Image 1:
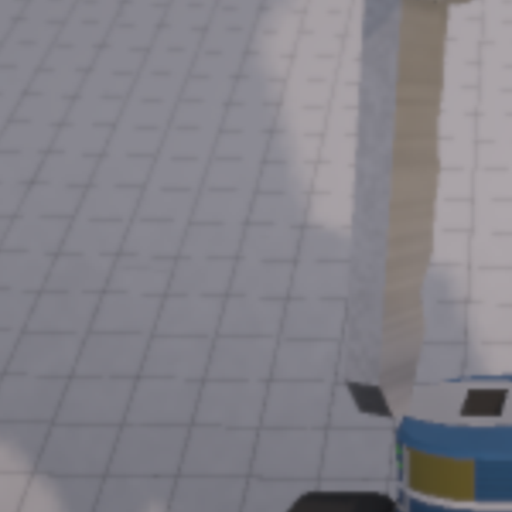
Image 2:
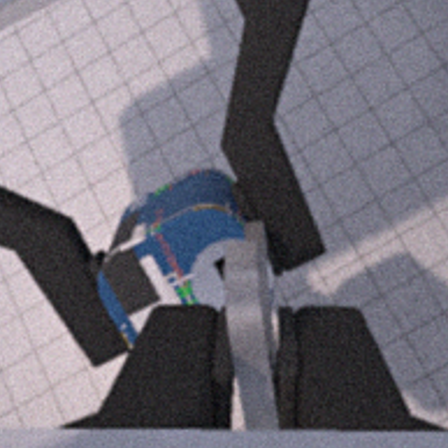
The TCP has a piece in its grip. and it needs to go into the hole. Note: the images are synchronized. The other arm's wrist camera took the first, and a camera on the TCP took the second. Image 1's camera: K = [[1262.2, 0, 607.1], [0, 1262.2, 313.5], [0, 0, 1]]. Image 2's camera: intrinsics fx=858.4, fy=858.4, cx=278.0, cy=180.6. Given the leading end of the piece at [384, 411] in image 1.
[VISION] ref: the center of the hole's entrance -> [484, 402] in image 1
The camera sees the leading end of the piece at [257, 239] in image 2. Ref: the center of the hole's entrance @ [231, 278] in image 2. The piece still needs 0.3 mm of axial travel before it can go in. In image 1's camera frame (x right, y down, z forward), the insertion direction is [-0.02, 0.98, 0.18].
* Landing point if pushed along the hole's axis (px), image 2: [257, 239]
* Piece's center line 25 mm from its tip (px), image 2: [256, 293]
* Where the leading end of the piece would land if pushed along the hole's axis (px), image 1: [384, 415]

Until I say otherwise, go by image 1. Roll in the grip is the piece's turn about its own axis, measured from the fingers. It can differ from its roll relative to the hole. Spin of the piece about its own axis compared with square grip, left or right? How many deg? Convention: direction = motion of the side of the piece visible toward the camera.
Right, 9.5 degrees

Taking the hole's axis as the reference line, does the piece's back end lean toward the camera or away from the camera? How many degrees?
Toward, 0.5 degrees

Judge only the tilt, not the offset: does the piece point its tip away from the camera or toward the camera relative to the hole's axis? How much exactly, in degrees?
Away, 0.5 degrees
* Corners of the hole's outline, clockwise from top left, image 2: [212, 262], [228, 253], [251, 294], [234, 303]
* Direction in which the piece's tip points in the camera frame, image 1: [-0.09, 0.98, 0.18]
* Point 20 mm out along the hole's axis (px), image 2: [235, 321]

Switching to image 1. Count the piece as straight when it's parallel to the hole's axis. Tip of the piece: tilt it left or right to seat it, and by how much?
Right by 4.0°
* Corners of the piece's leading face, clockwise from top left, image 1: [360, 412], [375, 405], [409, 411], [394, 418]

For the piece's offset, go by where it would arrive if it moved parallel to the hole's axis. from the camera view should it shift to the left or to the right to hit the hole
to the right

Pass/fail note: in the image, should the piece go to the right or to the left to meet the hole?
To the right
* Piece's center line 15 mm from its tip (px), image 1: [396, 210]

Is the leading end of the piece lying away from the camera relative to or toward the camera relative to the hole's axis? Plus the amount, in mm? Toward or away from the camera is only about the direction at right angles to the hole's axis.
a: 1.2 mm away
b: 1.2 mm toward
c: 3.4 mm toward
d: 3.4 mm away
c

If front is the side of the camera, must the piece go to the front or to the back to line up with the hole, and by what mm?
To the back, 3.4 mm.

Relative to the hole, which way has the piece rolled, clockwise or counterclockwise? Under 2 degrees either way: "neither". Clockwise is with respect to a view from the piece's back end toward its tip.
Clockwise
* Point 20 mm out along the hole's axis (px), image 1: [484, 141]
